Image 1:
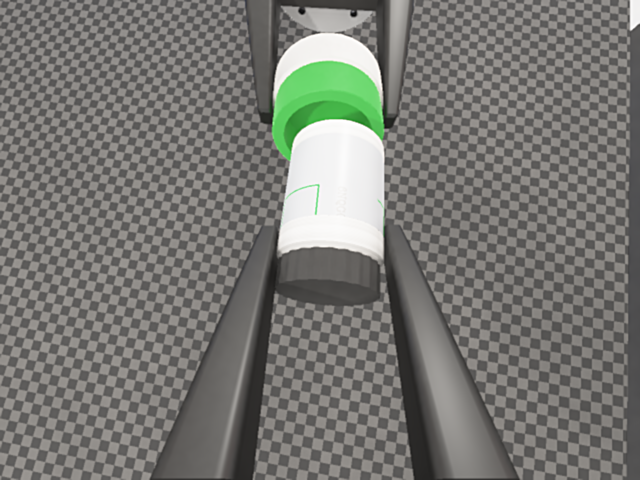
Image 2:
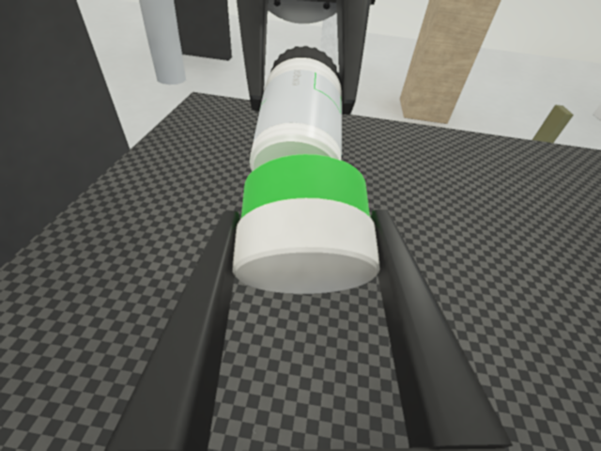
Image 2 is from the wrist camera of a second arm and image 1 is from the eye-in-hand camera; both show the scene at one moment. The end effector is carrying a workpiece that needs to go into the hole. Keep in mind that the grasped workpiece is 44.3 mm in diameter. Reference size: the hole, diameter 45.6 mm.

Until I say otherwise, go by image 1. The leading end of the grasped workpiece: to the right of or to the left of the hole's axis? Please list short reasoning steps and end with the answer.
Leading end at (338, 149), hole at (328, 137)
Gap along the axis ≈ 10.3 mm
Pushed straight in, it lands at (337, 134)
Its miss has a component of 9.7 px to the right
Scale that way ≈ 1.96 px/mm
Offset = 9.7 / 1.96 = 4.9 mm
So: right
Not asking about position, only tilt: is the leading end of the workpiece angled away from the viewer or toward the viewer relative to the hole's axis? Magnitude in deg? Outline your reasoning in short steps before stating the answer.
If it were straight, the workpiece would be seen about 47° from end-on
It's seen about 51° from end-on
Its rear end leans 51 - 47 = 4° away from the viewer, so its leading end points toward the viewer
So: toward, 4 degrees
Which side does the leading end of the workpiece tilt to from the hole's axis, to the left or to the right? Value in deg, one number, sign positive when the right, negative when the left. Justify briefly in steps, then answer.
Leading end at (338, 149)
50 mm back along its center line: (331, 243)
If it were straight, that would be at (340, 239)
The difference has a component of 9.5 px to the left
At about 2.36 px/mm, that's 9.5 / 2.36 = 4.0 mm
Its rear end leans asin(4.0 / 50) = 5° that way, so its leading end points to the right
So: 5
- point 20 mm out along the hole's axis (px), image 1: (328, 167)
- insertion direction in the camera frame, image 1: [0.00, -0.88, 0.48]
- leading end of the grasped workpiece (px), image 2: (295, 171)
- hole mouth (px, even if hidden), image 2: (305, 192)
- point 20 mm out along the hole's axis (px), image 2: (304, 158)
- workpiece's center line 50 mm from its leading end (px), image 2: (302, 104)
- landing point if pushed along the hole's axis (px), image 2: (294, 189)
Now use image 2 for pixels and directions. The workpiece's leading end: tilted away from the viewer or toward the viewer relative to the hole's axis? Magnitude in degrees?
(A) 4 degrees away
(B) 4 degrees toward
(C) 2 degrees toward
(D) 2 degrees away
B
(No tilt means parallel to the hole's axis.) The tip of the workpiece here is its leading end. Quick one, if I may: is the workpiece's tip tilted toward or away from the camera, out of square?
Toward
